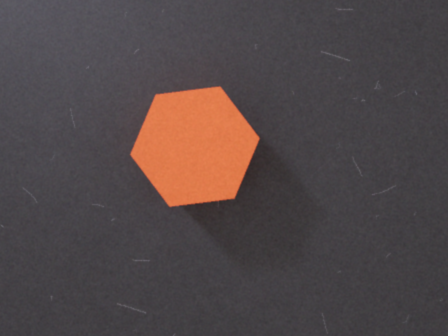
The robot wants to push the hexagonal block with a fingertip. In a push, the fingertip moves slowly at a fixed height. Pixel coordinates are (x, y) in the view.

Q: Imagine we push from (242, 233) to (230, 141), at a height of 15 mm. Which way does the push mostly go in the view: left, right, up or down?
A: up

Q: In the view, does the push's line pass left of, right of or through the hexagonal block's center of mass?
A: Right of it

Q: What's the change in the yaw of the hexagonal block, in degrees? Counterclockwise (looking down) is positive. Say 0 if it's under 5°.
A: 33
